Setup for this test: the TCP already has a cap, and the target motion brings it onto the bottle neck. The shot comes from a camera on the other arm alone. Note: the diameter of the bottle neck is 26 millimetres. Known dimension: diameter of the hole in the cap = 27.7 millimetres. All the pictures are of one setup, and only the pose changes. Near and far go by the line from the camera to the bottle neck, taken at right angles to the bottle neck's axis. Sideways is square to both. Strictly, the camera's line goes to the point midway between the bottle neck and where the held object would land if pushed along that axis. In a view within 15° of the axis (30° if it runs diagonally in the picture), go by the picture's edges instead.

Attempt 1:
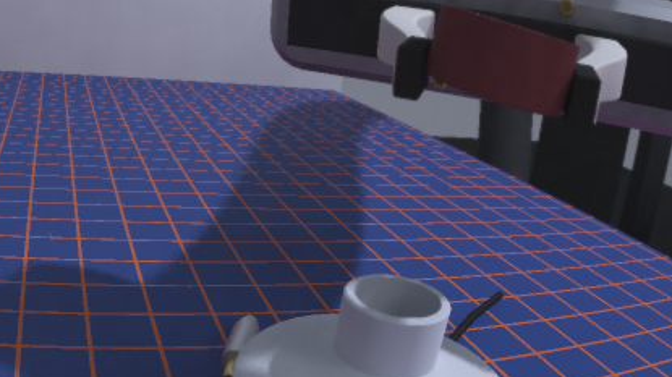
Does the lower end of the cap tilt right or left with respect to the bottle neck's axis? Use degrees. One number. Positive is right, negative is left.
-7.9
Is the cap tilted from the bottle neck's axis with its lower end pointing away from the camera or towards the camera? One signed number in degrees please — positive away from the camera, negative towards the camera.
0.3

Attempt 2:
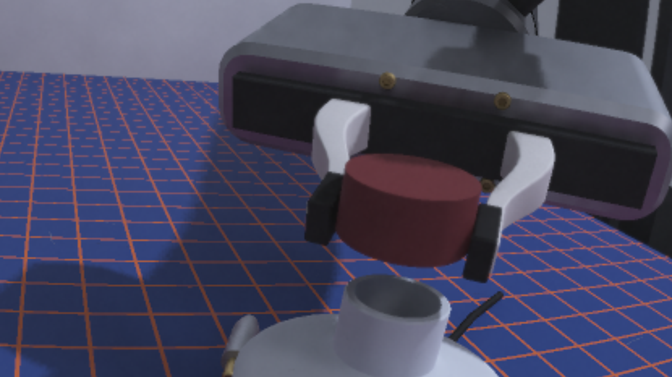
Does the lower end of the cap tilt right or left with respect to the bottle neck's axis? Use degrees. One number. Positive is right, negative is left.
0.4
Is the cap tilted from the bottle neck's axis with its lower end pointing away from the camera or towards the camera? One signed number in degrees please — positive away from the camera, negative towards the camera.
2.8

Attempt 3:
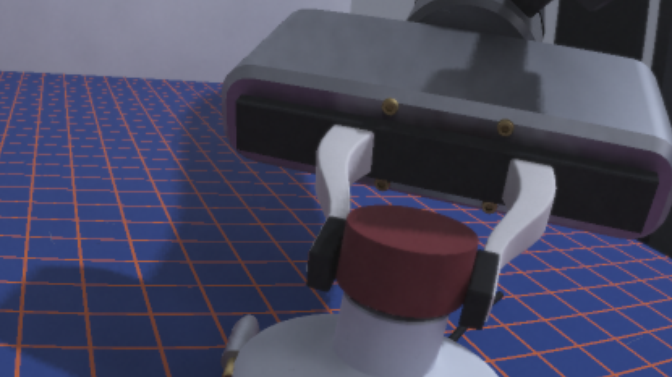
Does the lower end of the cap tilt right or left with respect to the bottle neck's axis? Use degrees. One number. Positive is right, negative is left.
0.0
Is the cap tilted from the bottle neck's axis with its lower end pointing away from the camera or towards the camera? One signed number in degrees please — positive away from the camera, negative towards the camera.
0.0

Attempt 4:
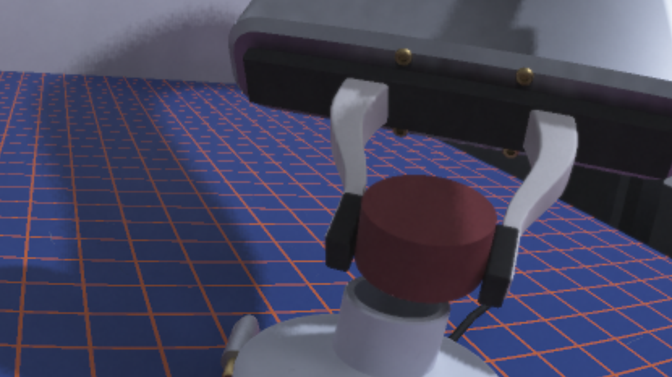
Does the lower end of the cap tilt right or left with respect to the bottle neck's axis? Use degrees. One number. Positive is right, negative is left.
1.3
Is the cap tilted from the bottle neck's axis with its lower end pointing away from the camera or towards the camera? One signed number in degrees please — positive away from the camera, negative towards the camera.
12.8

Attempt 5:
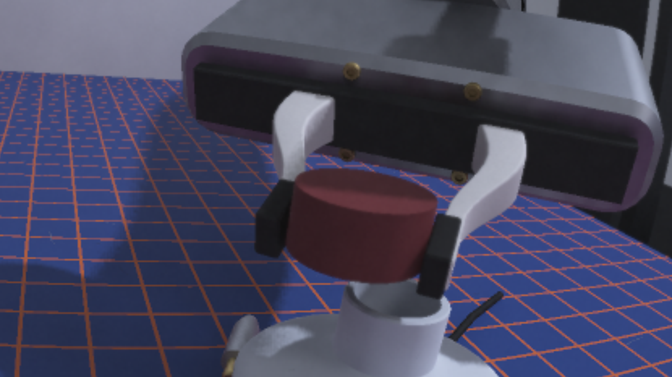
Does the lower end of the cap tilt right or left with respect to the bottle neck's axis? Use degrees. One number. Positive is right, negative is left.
0.0
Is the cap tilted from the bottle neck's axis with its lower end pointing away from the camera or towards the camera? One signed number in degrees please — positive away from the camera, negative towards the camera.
0.0

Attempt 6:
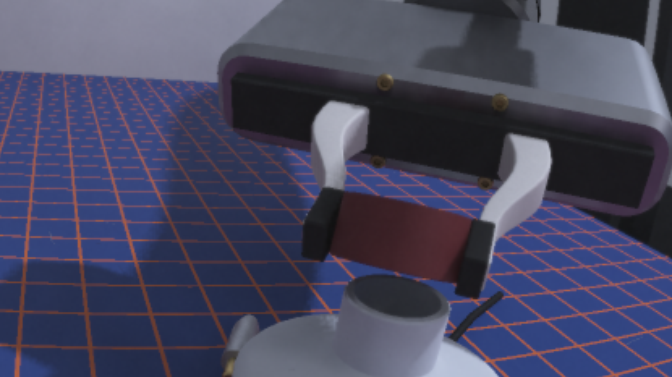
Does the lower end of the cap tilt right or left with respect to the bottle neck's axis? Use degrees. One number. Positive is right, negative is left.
-1.7
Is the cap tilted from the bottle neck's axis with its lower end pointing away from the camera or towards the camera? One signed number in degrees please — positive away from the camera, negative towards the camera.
-19.9

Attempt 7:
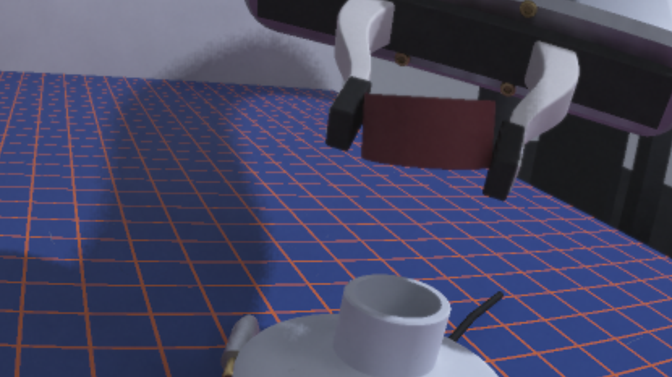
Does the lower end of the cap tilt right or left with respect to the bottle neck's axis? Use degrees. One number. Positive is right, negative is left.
5.7
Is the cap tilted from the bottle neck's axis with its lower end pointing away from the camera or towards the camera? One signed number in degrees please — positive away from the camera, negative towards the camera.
-7.3

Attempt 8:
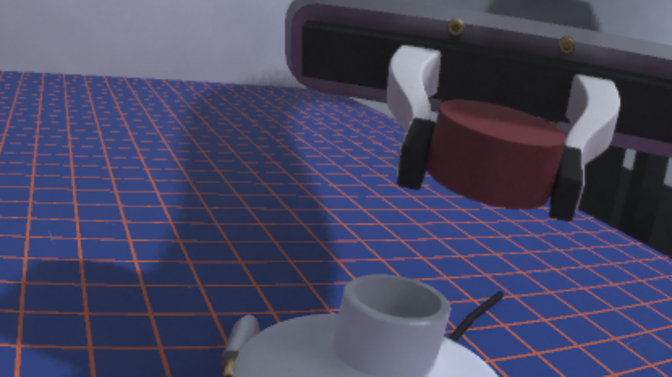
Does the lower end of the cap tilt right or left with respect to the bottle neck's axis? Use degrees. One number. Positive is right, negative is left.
-4.0
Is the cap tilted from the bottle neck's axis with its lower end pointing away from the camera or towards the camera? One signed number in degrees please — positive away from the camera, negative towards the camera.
5.4
